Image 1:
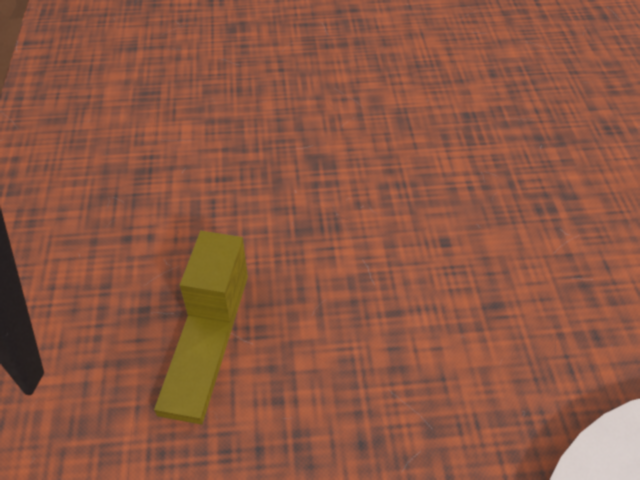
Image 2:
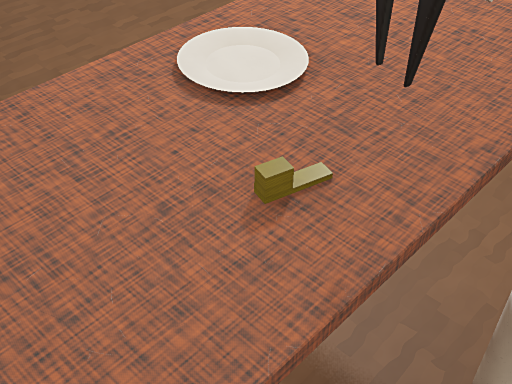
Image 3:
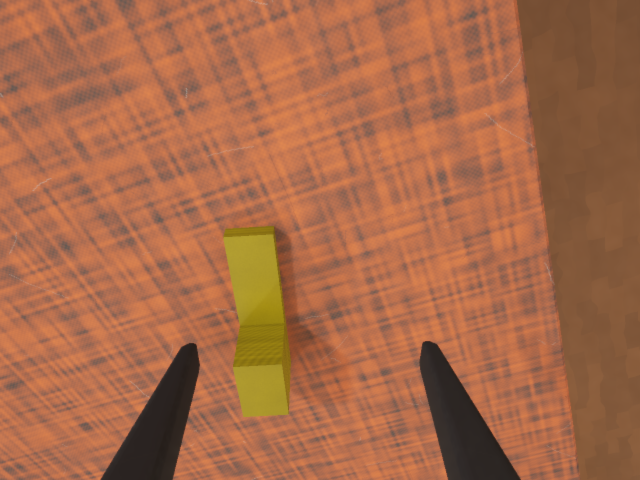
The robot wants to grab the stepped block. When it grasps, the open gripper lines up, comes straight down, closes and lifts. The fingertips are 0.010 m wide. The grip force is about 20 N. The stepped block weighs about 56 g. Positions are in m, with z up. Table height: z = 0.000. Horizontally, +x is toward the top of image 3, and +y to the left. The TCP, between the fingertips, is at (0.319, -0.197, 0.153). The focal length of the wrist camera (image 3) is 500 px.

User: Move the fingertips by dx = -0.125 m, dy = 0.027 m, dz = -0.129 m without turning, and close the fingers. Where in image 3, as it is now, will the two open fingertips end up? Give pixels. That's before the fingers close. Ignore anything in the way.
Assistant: (220, 351) and (310, 350)

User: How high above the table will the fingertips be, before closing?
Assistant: 0.024 m

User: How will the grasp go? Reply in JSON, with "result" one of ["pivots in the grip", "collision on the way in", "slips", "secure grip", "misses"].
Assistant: {"result": "secure grip"}

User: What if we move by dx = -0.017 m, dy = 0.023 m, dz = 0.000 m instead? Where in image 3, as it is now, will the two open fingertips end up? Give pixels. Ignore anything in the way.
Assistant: (114, 404) and (322, 402)

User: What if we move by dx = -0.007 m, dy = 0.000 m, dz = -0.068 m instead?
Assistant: (236, 230) and (382, 229)
